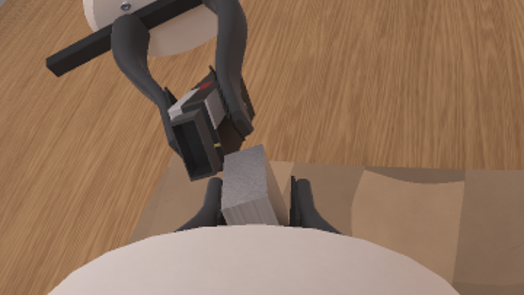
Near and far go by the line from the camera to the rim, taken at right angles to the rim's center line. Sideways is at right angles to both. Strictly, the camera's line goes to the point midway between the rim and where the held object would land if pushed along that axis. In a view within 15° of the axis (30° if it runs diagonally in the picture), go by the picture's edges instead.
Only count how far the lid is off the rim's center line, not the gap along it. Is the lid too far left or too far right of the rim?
right
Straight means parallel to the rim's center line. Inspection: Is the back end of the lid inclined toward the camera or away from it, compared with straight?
The back end is inclined 3° away from the camera.
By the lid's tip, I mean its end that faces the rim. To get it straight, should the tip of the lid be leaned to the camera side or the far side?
Lean it 3° to the far side.
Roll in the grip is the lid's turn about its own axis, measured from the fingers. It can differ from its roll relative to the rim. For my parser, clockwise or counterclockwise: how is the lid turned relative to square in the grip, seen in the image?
counterclockwise
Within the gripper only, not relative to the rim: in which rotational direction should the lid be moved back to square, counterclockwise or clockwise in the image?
Clockwise
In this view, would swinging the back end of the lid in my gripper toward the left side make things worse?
No
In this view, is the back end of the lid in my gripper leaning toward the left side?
No
